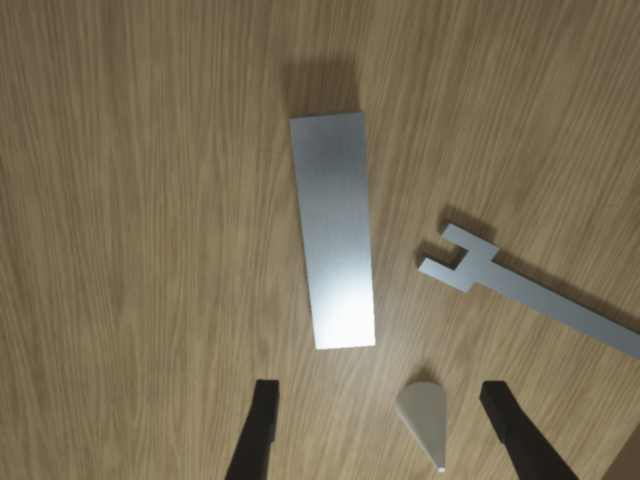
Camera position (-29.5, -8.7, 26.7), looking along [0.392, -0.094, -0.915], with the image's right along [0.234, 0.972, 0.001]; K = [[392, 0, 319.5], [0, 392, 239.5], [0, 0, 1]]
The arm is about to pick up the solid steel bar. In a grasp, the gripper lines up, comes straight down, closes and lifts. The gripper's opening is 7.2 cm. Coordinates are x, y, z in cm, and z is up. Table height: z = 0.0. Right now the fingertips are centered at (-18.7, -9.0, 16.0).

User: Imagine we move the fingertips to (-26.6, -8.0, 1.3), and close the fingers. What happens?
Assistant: It swings in the fingers, since they grip too far from its center of mass.
